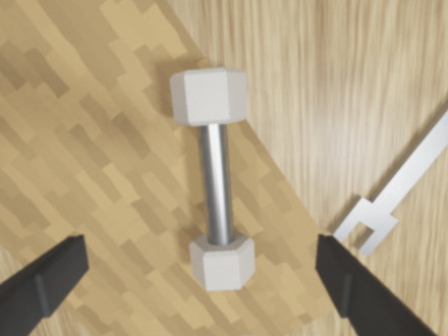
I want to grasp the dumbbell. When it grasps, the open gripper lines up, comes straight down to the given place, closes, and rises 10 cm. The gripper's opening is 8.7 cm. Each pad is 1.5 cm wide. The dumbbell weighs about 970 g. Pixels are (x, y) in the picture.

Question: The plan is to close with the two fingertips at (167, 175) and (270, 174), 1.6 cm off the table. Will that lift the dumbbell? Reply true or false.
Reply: true
